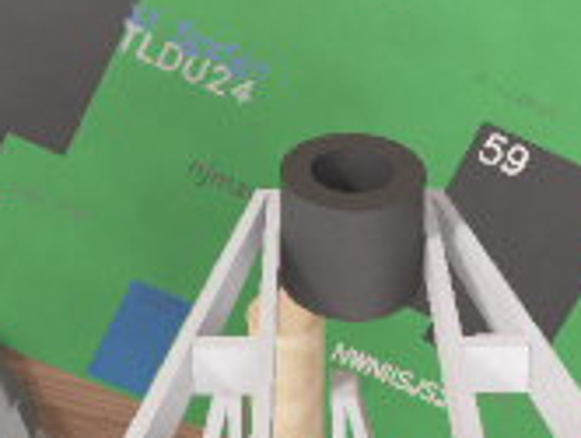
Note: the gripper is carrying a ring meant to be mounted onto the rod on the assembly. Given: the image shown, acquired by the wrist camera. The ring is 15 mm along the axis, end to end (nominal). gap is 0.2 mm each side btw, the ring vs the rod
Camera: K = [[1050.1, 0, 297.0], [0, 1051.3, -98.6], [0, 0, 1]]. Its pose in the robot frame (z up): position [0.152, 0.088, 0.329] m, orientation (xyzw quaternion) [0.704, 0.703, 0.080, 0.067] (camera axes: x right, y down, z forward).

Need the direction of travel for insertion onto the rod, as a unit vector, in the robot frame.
[1.00, 0.02, -0.08]

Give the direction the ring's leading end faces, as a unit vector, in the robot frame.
[1.00, 0.00, -0.09]

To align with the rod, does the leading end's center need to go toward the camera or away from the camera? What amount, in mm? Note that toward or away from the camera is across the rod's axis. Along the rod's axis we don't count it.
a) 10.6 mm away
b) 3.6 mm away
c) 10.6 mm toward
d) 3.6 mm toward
b

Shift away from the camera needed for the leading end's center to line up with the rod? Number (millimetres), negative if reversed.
3.6

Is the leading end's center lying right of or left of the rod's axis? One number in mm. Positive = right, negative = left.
8.6

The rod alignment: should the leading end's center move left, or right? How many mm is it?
8.6 mm left

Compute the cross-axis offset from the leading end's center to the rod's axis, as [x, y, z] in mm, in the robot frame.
[-0.2, -8.5, -3.8]
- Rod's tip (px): x=285, y=311
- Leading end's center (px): x=350, y=275
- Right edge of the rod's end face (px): x=322, y=311
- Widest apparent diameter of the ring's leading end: 141 px
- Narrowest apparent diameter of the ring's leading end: 89 px
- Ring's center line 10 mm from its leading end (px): x=352, y=207
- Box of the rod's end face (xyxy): [247, 288, 322, 337]
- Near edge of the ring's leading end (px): x=353, y=323
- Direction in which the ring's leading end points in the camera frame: [0.00, 0.96, 0.29]
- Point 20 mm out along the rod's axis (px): x=282, y=178
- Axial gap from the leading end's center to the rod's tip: 8.1 mm
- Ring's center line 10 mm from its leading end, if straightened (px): x=350, y=207
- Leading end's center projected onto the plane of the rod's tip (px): x=350, y=329
